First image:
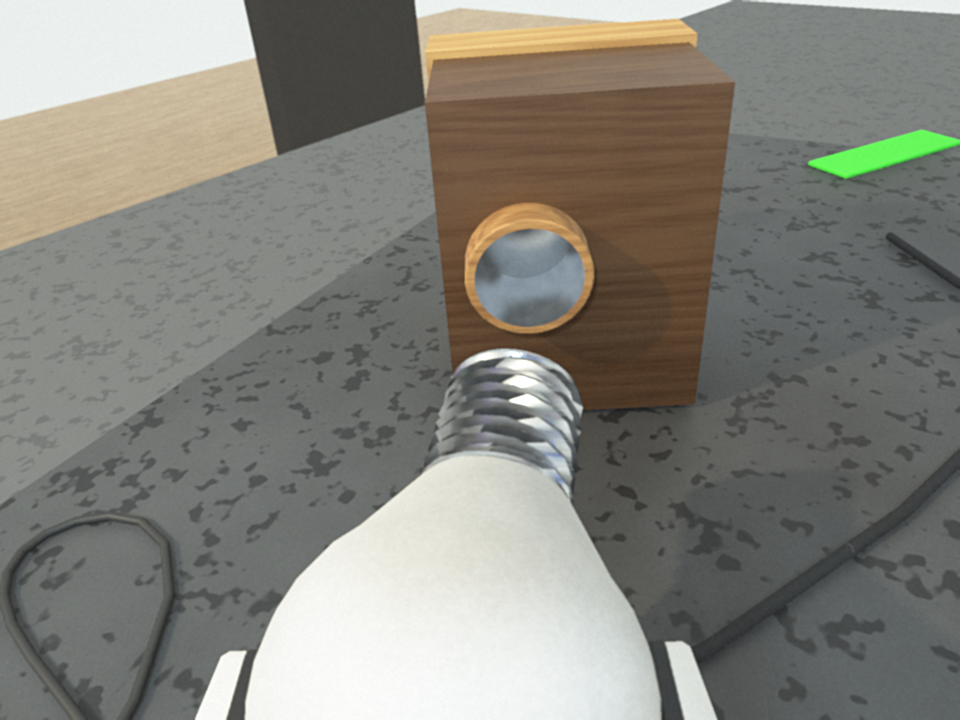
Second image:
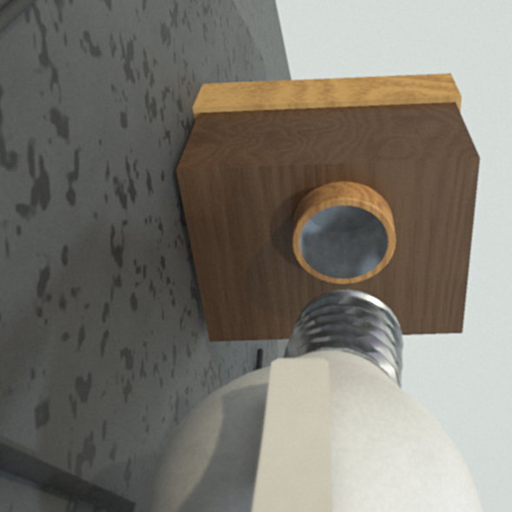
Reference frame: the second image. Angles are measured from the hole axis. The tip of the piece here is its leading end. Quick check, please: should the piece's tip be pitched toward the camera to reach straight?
Yes
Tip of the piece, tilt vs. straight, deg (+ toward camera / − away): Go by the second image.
-11°
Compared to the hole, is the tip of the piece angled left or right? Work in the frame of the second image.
Right.
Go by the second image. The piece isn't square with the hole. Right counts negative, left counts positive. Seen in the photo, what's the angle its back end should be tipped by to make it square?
-7°
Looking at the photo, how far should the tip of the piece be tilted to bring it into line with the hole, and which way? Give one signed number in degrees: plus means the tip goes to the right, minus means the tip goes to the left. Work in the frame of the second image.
-7°
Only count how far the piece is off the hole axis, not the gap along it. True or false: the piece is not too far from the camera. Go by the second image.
True
